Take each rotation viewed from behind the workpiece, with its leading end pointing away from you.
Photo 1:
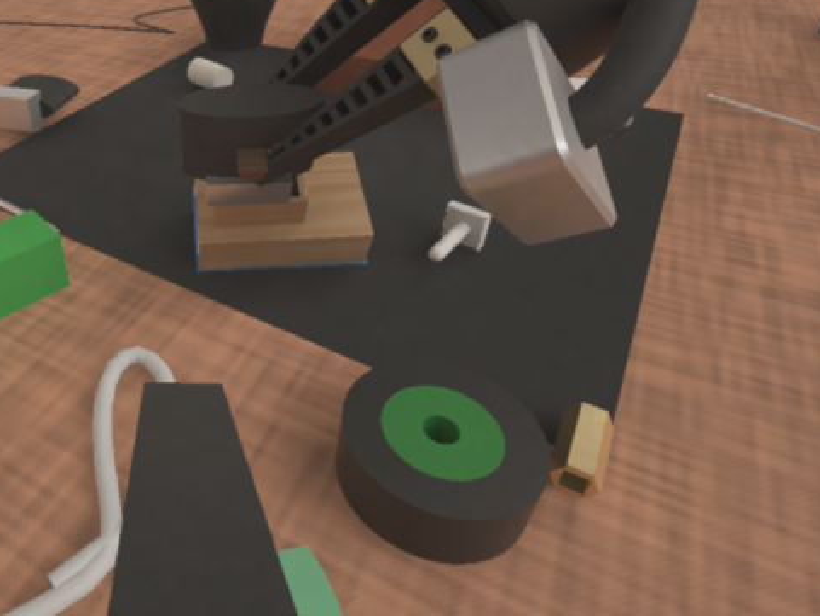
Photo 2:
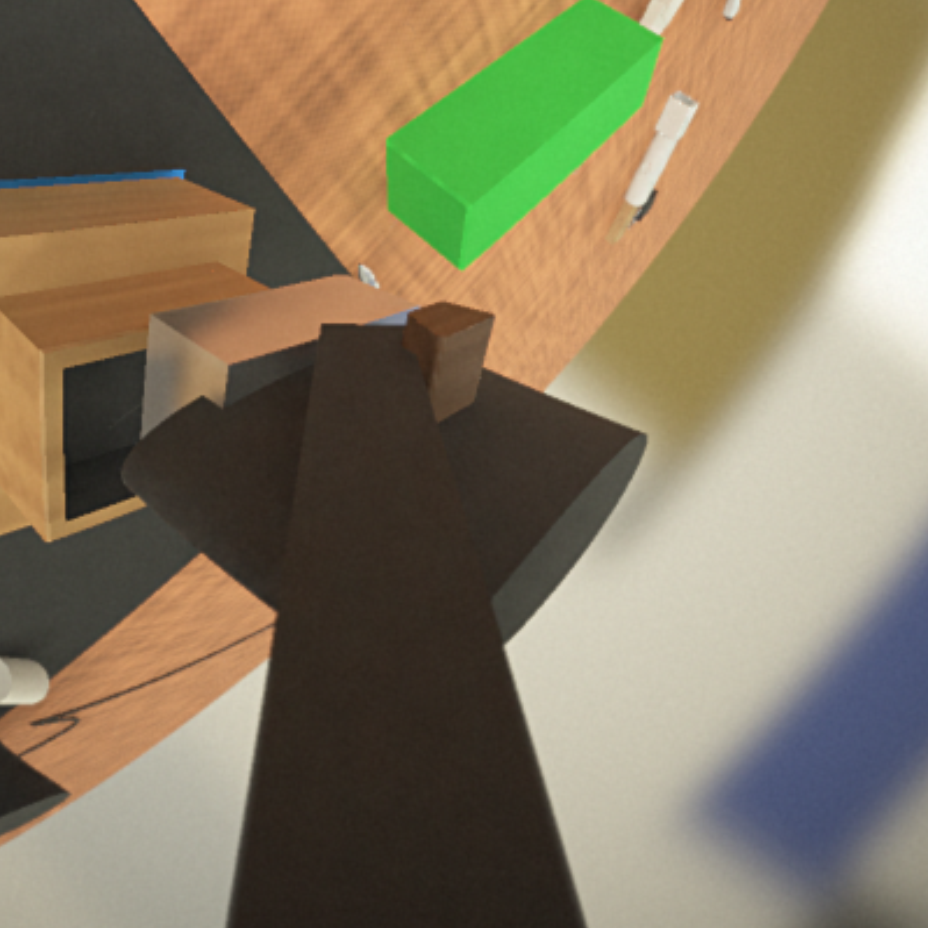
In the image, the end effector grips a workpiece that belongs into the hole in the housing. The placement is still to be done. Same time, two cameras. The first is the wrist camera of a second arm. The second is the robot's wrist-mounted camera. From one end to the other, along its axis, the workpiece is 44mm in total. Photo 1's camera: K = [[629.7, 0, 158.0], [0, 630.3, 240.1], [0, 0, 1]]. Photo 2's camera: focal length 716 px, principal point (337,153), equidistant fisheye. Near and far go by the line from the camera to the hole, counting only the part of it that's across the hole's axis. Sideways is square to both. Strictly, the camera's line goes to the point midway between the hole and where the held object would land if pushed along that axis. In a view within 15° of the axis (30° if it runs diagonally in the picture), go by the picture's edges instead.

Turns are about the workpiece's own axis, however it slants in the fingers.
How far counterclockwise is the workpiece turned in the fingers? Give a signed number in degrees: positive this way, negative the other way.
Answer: -13

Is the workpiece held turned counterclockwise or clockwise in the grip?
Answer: clockwise
